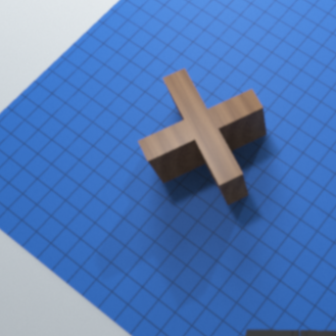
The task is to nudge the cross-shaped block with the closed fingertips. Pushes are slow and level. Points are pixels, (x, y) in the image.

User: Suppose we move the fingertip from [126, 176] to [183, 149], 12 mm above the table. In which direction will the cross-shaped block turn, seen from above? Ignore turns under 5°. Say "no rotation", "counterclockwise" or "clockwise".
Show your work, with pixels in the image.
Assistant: In the image, it goes mostly right.
The center of mass is at [206, 137].
The push's line passes through the center of mass.
Pushing right, through the center of mass, slides it with almost no turn.
Answer: no rotation
